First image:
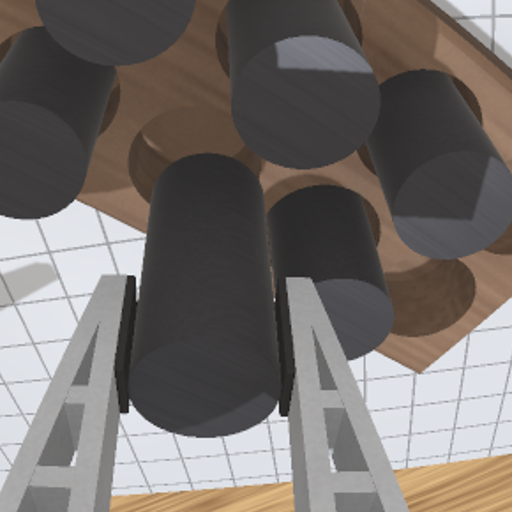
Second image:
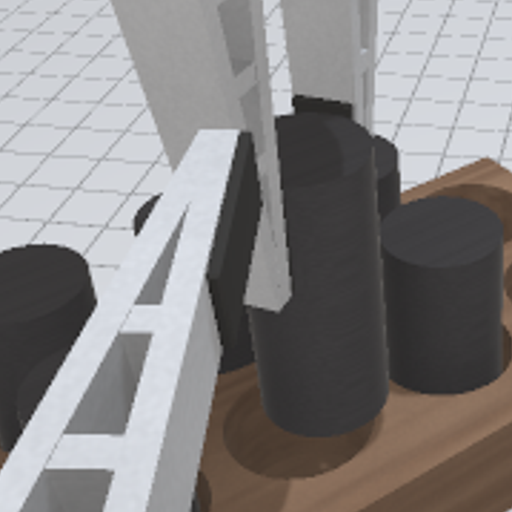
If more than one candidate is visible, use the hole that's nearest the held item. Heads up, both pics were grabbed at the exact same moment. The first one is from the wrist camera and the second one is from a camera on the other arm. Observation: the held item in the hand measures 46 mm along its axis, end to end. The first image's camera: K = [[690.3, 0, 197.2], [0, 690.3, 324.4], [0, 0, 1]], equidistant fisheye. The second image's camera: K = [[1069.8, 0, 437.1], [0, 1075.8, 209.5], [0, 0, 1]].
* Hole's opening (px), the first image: [194, 165]
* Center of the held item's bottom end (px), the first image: [207, 201]
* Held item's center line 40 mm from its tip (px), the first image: [205, 361]
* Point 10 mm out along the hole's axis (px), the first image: [193, 194]
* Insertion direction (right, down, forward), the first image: [0.02, -0.70, 0.71]
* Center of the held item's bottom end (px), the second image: [325, 391]
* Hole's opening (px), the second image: [299, 421]
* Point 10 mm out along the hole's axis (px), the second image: [293, 376]
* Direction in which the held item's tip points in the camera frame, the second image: [0.02, 0.83, 0.55]
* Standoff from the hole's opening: 5.9 mm
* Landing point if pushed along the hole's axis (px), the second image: [328, 417]
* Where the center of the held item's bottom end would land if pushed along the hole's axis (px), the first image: [207, 184]
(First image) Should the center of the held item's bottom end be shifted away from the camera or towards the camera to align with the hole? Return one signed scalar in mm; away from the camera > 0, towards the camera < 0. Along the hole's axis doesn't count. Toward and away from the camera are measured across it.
-4.1
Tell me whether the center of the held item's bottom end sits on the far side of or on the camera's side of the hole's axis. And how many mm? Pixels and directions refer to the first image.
Far side, 4.1 mm
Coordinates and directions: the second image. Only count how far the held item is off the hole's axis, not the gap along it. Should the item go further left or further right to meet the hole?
left
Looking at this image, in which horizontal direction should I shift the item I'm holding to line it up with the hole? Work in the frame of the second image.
To the left.
